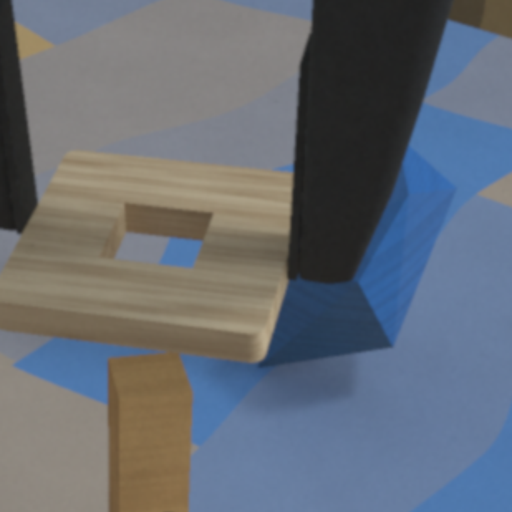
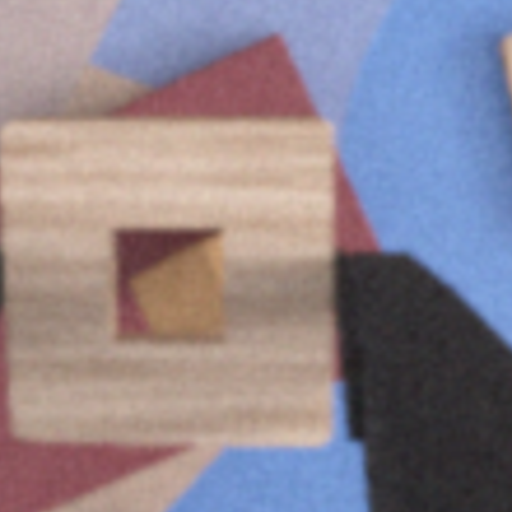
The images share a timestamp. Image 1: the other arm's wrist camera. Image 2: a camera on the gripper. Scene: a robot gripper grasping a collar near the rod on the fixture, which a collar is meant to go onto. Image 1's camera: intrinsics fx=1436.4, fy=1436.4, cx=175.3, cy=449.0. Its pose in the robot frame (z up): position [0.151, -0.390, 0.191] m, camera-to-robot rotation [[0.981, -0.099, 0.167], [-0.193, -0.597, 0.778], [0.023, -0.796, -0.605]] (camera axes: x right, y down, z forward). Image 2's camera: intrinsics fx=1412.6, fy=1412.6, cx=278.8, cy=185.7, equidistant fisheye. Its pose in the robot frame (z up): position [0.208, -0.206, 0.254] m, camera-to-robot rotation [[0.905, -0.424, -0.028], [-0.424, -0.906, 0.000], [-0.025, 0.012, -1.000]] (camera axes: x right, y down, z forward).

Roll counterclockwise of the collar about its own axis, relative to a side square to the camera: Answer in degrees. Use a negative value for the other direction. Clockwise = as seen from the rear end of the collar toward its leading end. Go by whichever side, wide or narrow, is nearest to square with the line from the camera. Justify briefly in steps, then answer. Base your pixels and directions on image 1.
Across its leading end, its midline runs from (33, 249) to (289, 279)
Square to the camera, that would run from (27, 271) to (290, 256)
So it's rolled about 16° clockwise
Answer: -16
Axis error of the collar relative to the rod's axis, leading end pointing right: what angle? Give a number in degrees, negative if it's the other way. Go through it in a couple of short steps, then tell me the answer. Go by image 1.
Leading end at (158, 264)
10 mm back along its center line: (155, 207)
If it were straight, that would be at (160, 202)
The difference has a component of 4.3 px left
At about 7.06 px/mm, that's 4.3 / 7.06 = 0.6 mm
Its rear end leans asin(0.6 / 10) = 3° that way, so its leading end points right
Answer: 3
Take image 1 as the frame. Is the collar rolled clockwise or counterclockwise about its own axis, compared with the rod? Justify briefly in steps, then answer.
Across its leading end, its midline runs from (33, 249) to (289, 279)
Matched to the rod, that would run from (27, 283) to (287, 245)
So it's rolled about 25° clockwise
Answer: Clockwise
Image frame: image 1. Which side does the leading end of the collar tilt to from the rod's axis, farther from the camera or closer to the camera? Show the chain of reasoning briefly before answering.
Leading end at (158, 264)
10 mm back along its center line: (155, 207)
If it were straight, that would be at (160, 202)
The difference has a component of 3.9 px closer to the camera
At about 3.31 px/mm, that's 3.9 / 3.31 = 1.2 mm
Its rear end leans asin(1.2 / 10) = 7° that way, so its leading end points farther from the camera
Answer: Farther
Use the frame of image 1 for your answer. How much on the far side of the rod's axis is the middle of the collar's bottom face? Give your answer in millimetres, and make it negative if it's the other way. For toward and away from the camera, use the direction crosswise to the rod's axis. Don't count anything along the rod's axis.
4.4
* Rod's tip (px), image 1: (149, 374)
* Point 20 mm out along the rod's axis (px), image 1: (151, 258)
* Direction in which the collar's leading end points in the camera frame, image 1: [0.04, 0.72, 0.69]
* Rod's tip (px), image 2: (184, 301)
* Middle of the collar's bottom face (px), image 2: (171, 277)
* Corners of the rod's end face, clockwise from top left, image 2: (129, 281), (204, 246), (240, 322), (164, 357)
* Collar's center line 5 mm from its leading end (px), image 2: (166, 286)
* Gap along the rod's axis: 16.5 mm
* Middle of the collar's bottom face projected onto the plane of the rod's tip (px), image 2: (184, 267)
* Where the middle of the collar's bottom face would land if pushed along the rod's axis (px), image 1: (157, 358)
